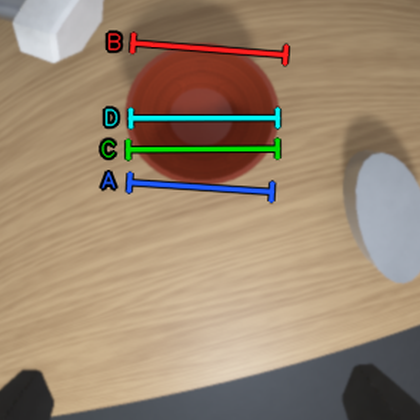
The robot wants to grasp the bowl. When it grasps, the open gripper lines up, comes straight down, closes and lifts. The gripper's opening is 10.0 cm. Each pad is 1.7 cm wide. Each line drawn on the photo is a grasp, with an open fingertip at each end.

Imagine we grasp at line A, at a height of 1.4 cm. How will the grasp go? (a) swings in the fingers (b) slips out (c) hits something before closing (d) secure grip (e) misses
b
